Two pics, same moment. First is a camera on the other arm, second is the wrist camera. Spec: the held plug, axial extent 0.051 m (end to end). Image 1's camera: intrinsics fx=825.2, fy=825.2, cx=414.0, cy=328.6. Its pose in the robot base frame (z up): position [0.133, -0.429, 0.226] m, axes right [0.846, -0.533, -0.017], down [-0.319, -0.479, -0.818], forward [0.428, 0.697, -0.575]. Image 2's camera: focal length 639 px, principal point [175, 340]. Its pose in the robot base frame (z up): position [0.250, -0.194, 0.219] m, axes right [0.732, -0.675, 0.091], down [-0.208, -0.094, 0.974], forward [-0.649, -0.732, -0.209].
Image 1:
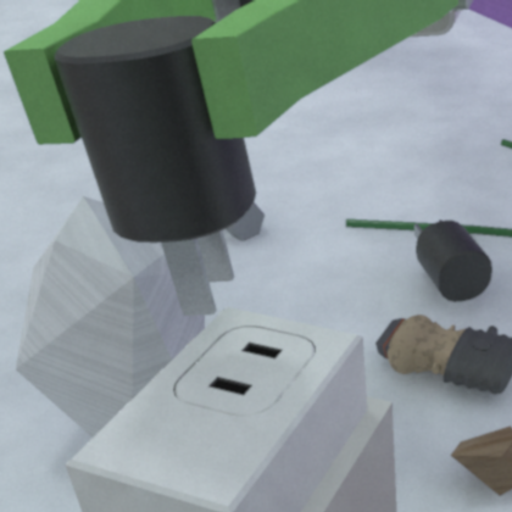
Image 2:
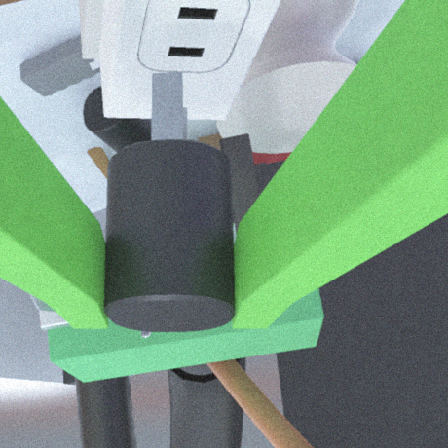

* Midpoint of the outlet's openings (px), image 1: [246, 367]
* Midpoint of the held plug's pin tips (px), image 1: [210, 297]
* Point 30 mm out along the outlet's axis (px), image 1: [224, 240]
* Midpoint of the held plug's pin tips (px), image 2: [170, 91]
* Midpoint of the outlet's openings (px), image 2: [191, 33]
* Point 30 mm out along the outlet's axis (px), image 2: [205, 154]
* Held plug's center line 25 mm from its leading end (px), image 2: [170, 198]
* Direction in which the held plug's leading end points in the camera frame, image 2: [0.00, -0.97, 0.22]
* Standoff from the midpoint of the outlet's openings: 15.5 mm
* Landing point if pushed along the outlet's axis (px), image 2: [164, 29]
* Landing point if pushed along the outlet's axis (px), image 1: [222, 359]

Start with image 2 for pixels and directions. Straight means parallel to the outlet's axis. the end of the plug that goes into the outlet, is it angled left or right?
right

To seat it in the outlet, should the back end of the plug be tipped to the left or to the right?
right

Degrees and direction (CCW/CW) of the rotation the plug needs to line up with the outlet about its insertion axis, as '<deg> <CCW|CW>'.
16 CW

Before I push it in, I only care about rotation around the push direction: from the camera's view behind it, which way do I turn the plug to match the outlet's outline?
Clockwise

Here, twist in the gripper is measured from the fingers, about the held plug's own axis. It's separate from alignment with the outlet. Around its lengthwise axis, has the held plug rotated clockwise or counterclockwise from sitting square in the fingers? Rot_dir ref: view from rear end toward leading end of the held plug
Counterclockwise

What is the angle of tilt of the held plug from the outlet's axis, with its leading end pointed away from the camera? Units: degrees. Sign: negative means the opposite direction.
1

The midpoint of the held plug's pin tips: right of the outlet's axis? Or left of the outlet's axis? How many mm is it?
6.0 mm left

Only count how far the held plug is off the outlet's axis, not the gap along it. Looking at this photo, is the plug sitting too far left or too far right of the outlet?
It's sitting too far left.

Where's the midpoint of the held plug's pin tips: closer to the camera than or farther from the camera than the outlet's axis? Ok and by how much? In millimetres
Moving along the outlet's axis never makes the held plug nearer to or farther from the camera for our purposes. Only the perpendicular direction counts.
2.4 mm closer

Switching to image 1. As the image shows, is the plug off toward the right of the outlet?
No

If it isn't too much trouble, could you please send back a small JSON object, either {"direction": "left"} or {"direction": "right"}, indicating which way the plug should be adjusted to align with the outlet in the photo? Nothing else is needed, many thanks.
{"direction": "right"}
